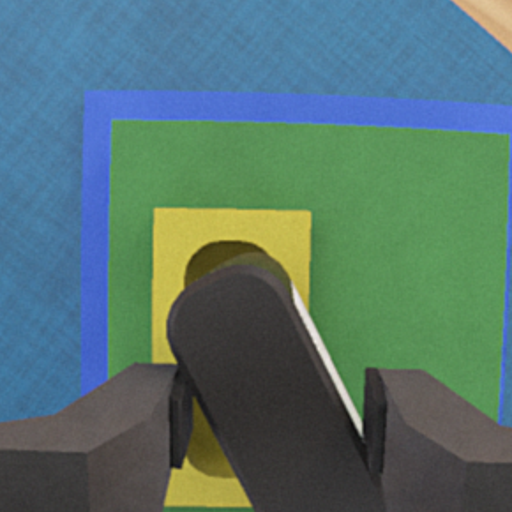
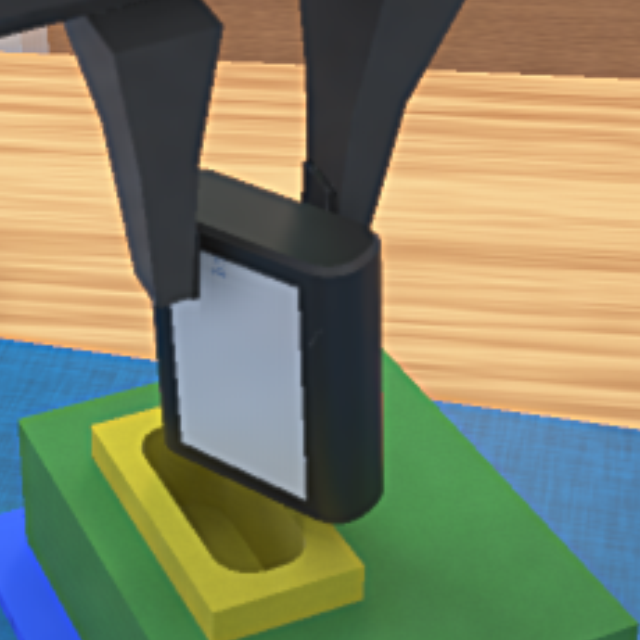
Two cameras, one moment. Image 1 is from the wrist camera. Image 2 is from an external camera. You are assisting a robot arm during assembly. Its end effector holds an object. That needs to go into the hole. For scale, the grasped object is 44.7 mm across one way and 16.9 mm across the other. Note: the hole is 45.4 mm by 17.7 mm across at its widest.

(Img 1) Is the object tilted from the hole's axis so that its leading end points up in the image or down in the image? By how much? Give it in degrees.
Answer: 0°

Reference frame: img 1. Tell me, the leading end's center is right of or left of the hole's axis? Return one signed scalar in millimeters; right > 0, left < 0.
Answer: 10

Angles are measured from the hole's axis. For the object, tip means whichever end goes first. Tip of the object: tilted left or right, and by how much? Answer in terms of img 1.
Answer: Right by 3°

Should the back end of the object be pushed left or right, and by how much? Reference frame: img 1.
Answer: Right, 3°

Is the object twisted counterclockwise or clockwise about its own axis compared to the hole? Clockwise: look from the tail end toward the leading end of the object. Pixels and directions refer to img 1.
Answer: counterclockwise

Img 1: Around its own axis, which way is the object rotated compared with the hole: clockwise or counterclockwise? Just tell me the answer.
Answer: counterclockwise

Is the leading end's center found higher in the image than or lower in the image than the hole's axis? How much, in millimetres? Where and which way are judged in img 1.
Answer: lower, 1 mm

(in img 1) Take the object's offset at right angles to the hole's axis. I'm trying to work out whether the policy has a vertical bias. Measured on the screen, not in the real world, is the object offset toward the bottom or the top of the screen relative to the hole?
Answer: Bottom

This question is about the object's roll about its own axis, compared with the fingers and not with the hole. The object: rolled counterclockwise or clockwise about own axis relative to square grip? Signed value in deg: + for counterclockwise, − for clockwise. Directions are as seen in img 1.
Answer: 28

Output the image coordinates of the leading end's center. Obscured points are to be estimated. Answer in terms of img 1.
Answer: [283, 367]

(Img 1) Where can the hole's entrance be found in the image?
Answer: [229, 361]

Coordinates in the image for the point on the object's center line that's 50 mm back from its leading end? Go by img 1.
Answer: [284, 423]

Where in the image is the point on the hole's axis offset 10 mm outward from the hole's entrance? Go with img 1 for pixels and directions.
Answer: [229, 368]

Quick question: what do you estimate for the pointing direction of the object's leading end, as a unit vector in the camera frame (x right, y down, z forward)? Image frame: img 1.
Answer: [0.00, -0.15, 0.99]

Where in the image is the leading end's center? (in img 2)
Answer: [271, 465]

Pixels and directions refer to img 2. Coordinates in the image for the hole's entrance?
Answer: [220, 492]

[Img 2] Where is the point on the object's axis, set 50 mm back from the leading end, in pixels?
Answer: [260, 241]

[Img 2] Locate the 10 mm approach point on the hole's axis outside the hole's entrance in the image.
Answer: [220, 448]

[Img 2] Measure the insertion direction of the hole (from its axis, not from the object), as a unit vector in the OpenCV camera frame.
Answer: [0.04, 0.87, 0.48]

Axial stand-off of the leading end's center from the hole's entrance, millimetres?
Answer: 3 mm

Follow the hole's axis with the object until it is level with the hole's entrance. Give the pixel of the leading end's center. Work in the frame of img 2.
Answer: [270, 479]

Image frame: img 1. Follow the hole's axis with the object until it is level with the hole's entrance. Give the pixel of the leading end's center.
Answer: [282, 365]

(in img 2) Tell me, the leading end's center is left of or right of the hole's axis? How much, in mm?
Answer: right, 9 mm

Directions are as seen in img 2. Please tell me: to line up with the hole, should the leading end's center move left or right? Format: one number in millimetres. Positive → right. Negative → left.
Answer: -9

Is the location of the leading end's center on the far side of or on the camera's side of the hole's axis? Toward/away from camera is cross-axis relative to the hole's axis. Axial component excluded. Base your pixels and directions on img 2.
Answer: far side
